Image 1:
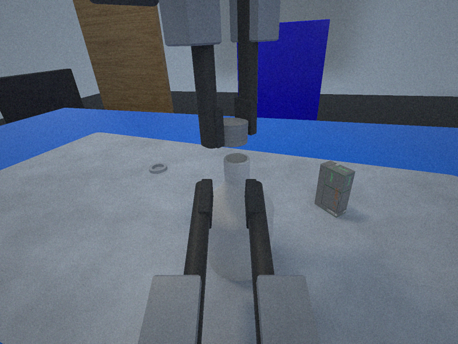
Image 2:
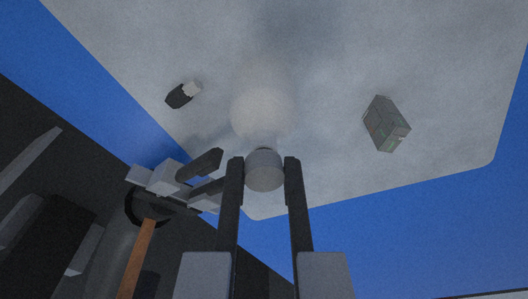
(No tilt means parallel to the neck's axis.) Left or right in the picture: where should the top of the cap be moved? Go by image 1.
Left
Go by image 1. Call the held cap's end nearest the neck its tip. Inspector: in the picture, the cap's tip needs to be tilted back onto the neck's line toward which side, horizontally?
Right
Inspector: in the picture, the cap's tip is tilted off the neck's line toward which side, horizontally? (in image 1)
Left
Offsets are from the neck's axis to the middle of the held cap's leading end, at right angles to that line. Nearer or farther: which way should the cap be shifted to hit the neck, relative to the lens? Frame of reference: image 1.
Nearer
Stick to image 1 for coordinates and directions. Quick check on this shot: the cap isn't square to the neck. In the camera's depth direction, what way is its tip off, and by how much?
Toward the camera, 4°
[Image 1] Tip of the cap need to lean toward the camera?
No
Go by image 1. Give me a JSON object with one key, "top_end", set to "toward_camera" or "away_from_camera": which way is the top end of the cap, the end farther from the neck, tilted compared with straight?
{"top_end": "away_from_camera"}
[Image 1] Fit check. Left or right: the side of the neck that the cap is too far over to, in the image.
Left
